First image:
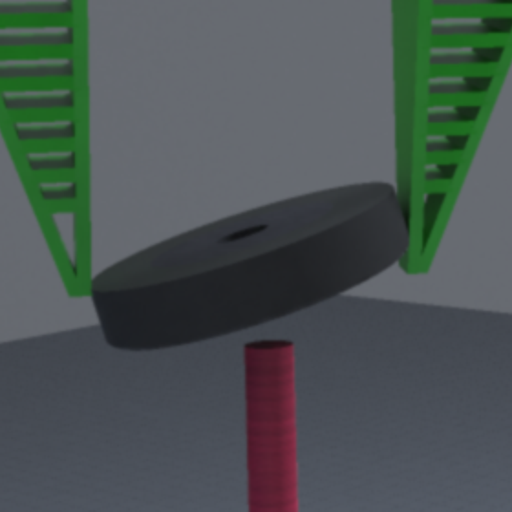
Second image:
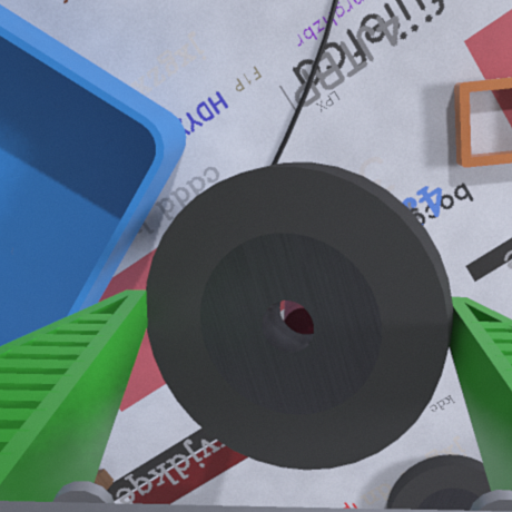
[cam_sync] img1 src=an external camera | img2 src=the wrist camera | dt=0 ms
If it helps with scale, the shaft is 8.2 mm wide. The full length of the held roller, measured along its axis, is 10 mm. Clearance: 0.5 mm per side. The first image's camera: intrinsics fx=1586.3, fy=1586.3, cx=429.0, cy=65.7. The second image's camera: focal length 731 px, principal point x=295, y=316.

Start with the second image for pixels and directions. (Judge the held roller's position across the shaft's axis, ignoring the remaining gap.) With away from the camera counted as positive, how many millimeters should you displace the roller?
6 mm

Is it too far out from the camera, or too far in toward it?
Too far in toward the camera, 6 mm.

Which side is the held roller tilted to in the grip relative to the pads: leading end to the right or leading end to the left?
Right

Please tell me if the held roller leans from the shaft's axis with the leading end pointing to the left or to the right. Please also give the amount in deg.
Right, 16°

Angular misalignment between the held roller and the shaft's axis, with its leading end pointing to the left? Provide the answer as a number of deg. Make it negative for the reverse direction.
-16

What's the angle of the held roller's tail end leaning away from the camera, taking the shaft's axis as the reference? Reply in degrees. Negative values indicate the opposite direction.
-1
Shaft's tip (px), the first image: x=268, y=344
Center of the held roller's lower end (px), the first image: x=260, y=291
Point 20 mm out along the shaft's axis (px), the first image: x=265, y=224
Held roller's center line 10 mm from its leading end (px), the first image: x=243, y=236
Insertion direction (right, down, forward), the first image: [0.02, 1.00, 0.01]
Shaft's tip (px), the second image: x=303, y=327
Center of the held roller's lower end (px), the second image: x=304, y=310
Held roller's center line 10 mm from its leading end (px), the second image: x=288, y=326
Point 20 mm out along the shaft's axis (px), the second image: x=304, y=364
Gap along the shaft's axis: 8 mm
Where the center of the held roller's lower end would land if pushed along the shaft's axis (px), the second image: x=303, y=298
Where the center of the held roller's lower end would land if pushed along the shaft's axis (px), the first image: x=261, y=338

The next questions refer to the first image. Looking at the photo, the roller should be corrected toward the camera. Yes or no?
Yes

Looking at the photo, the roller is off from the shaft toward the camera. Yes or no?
No

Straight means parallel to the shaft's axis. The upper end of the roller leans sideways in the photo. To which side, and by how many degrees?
Left, 16°

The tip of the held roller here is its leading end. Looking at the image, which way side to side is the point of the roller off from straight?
Right
